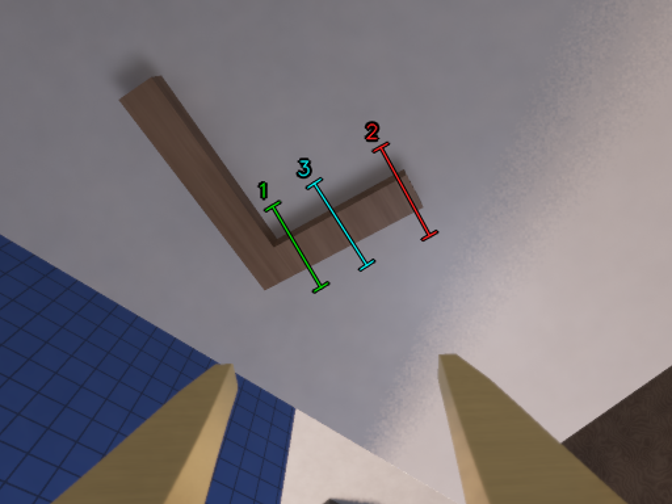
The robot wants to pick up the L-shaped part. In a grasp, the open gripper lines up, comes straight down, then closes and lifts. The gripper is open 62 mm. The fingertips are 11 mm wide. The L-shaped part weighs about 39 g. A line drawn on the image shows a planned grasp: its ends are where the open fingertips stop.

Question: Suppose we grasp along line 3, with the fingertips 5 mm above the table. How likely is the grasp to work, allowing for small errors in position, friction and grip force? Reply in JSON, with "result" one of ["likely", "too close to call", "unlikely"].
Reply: {"result": "likely"}
